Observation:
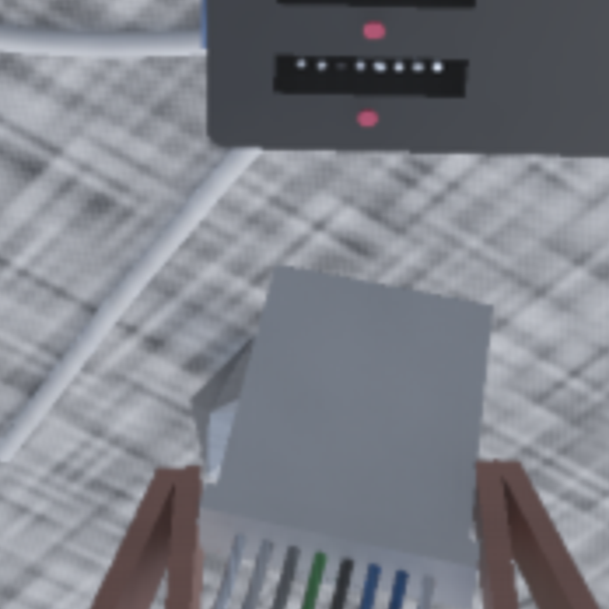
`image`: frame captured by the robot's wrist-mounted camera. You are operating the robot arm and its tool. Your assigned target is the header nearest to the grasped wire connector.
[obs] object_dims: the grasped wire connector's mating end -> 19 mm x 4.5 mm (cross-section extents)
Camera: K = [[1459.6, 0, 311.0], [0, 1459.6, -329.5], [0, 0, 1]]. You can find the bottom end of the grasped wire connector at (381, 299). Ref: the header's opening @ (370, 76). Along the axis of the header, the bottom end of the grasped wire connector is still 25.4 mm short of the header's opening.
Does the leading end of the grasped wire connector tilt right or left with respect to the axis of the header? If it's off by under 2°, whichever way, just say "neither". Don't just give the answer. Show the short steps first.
Leading end at (381, 299)
20 mm back along its center line: (342, 517)
If it were straight, that would be at (395, 524)
The difference has a component of 52.8 px left
At about 13.36 px/mm, that's 52.8 / 13.36 = 4.0 mm
Its rear end leans asin(4.0 / 20) = 12° that way, so its leading end points right
Answer: Right
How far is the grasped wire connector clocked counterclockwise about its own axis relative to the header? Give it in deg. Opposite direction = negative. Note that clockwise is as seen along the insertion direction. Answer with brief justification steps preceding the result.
Across its leading end, its midline runs from (275, 278) to (491, 320)
Matched to the header, that would run from (275, 279) to (491, 320)
So it's rolled about 0°
Answer: 0
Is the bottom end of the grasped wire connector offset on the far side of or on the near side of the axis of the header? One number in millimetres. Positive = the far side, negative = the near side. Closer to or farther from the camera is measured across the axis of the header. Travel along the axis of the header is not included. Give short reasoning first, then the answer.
Leading end at (381, 299), header at (370, 76)
Gap along the axis ≈ 25.4 mm
Pushed straight in, it lands at (369, 91)
Its miss has a component of 14.8 px to the far side
Scale that way ≈ 7.44 px/mm
Offset = 14.8 / 7.44 = 2.0 mm
Answer: 2.0
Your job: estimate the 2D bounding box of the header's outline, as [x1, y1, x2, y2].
[273, 54, 469, 98]
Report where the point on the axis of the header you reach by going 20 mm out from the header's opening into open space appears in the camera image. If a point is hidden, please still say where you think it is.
(380, 233)
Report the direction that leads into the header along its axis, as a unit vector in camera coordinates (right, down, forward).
[-0.01, -0.46, 0.89]
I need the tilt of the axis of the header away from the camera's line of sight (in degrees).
43
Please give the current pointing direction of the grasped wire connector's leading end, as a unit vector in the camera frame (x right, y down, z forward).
[0.19, -0.44, 0.88]
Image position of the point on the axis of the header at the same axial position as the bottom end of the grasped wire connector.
(383, 283)
